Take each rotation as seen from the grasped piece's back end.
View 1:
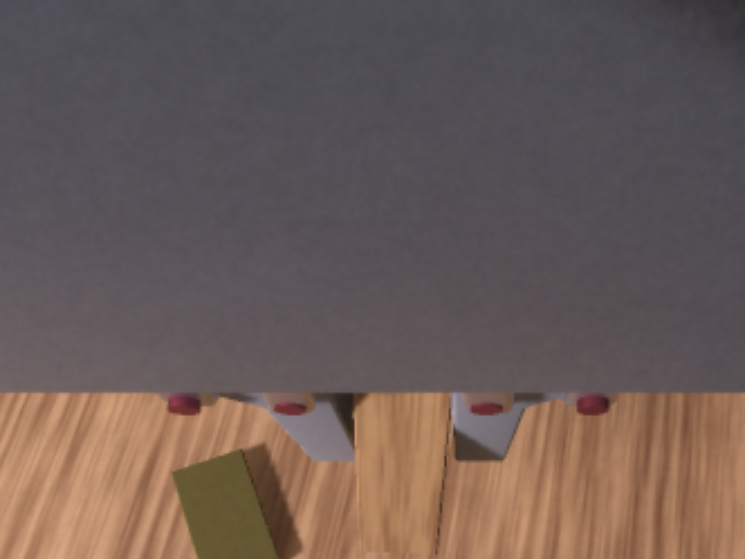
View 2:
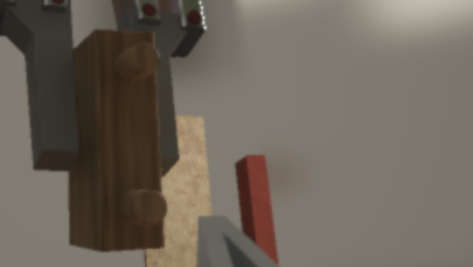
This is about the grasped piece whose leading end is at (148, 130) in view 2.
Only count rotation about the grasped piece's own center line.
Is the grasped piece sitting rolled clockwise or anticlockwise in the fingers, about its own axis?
Clockwise
